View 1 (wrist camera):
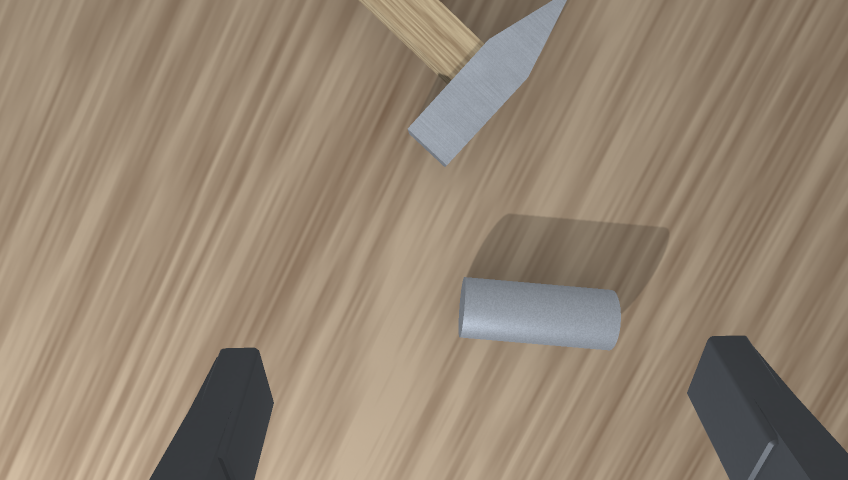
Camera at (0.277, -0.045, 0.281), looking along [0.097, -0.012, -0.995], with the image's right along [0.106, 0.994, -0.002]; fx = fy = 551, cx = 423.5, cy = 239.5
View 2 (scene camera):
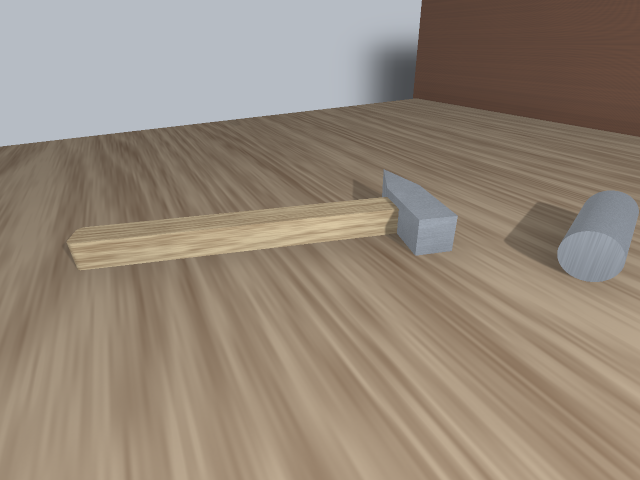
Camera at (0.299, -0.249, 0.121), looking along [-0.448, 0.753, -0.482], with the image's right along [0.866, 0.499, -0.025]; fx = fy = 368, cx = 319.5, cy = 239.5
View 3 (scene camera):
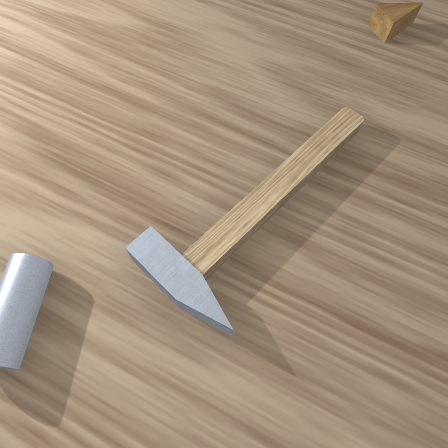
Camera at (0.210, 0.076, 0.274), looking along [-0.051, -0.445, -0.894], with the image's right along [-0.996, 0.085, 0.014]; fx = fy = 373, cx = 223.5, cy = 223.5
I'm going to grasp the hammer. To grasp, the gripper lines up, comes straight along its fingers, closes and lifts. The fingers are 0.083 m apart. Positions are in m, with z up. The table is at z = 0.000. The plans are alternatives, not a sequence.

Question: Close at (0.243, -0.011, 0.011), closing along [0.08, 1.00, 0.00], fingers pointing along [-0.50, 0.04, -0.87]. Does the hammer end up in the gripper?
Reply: Yes.

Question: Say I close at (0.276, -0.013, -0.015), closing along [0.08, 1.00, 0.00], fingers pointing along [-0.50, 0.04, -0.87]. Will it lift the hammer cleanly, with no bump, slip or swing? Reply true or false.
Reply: false

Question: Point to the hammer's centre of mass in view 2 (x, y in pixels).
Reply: (391, 213)

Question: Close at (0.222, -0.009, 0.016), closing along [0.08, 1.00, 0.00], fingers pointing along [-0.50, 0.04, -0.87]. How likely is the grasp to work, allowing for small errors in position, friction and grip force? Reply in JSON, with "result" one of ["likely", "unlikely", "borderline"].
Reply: {"result": "unlikely"}

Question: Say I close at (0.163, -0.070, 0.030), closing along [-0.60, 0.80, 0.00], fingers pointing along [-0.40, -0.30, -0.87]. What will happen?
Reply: The fingers miss it, and close on air.
